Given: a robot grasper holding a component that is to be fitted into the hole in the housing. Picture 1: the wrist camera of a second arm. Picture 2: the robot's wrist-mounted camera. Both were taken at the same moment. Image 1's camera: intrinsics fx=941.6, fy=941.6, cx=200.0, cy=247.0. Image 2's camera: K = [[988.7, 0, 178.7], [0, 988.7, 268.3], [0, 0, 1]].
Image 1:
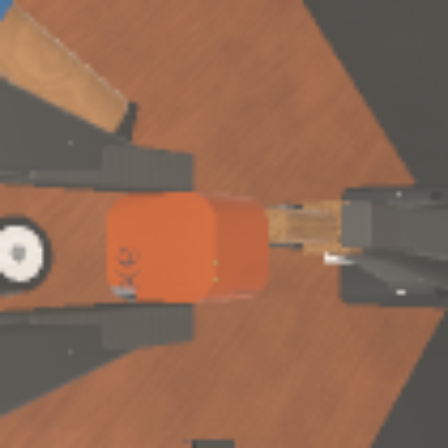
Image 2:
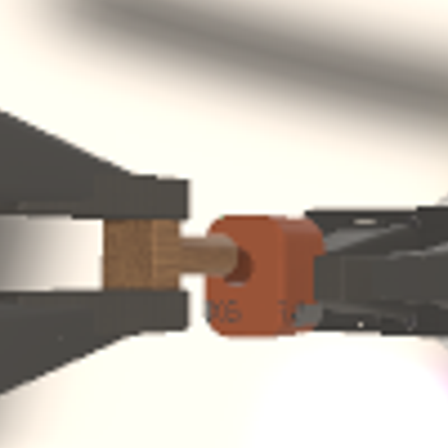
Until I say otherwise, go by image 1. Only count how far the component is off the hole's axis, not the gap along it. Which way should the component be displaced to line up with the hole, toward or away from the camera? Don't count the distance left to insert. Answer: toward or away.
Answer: away
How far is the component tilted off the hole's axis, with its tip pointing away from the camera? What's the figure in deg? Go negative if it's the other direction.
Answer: 0
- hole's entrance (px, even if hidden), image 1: [224, 253]
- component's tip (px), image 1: [273, 225]
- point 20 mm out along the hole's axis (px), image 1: [275, 252]
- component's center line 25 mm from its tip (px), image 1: [328, 227]
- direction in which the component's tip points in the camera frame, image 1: [-0.60, 0.00, -0.80]
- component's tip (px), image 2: [221, 255]
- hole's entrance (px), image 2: [236, 266]
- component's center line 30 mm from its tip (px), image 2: [131, 254]
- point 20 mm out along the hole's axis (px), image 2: [183, 267]
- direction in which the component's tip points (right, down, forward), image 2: [0.58, -0.01, 0.81]
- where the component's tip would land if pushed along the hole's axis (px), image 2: [259, 255]
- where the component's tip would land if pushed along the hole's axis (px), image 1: [234, 224]
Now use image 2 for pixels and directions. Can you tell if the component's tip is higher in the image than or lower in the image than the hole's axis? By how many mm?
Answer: higher, 2 mm
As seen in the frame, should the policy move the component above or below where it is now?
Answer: Below
